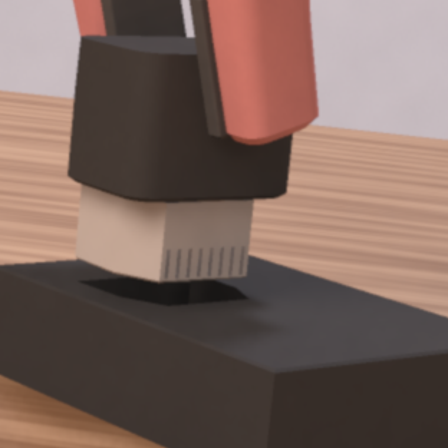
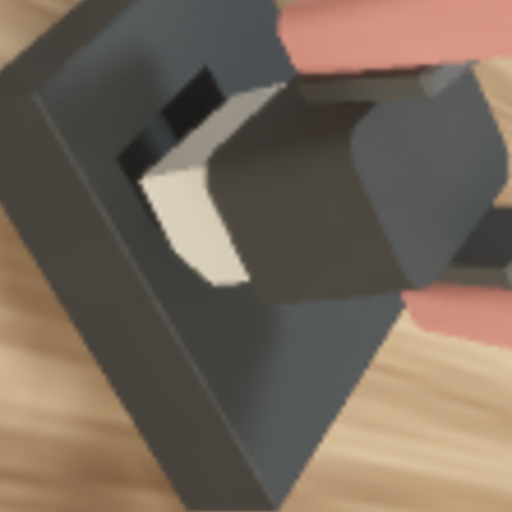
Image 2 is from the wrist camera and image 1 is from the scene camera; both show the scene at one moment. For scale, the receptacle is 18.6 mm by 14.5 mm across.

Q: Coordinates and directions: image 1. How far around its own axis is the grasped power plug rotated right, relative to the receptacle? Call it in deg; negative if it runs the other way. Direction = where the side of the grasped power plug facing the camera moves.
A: -4
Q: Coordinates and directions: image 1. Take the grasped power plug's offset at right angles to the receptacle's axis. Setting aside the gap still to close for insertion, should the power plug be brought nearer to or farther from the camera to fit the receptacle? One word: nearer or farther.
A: farther
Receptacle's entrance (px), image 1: [171, 289]
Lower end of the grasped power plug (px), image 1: [169, 267]
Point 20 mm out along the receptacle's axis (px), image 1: [187, 129]
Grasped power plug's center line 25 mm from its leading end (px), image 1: [188, 63]
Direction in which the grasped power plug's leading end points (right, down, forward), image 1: [-0.08, 0.97, 0.21]
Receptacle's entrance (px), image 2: [194, 165]
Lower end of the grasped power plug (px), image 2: [216, 194]
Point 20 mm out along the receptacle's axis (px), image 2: [345, 136]
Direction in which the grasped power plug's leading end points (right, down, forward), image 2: [-0.73, 0.21, 0.65]
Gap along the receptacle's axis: 0.3 cm
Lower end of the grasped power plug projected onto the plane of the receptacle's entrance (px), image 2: [192, 198]
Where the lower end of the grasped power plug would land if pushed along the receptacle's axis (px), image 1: [166, 295]
